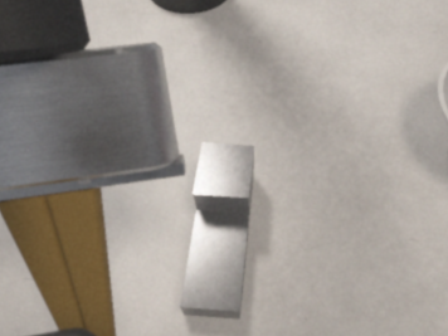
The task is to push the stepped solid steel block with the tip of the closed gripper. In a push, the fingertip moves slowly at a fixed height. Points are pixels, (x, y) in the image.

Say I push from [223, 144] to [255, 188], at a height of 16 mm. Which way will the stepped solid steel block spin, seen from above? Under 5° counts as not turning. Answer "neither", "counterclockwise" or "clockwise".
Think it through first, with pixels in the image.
In the image, it goes mostly down.
The center of mass is at [222, 215].
The push's line passes right of the center of mass.
Pushing down, right of the center of mass, turns it clockwise.
Answer: clockwise
